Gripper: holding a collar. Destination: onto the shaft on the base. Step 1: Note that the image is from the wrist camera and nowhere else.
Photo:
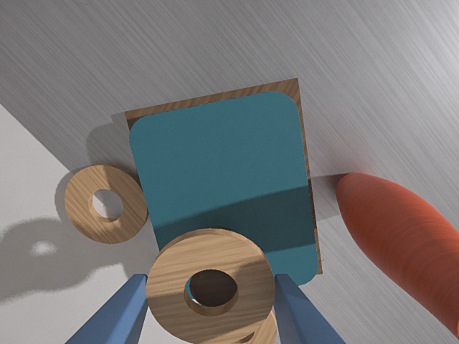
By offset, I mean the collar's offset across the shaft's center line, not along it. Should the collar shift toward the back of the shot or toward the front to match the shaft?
Toward the back
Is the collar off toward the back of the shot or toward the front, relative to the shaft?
Toward the front
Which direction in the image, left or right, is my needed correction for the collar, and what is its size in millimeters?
Right, 1.0 mm
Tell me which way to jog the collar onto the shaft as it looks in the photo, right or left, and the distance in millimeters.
Right, 1.0 millimeters
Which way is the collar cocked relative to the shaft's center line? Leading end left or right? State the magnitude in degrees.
5° left
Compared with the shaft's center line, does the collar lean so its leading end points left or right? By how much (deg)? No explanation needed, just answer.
5° left
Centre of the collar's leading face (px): (211,284)
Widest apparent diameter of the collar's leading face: 124 px
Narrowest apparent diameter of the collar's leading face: 106 px
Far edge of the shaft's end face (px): (210,307)
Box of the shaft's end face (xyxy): [193, 273, 232, 307]
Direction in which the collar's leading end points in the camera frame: [-0.02, -0.27, 0.96]
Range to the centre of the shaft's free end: 12.8 cm
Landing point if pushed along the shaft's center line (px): (212,279)
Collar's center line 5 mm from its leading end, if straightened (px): (210,293)
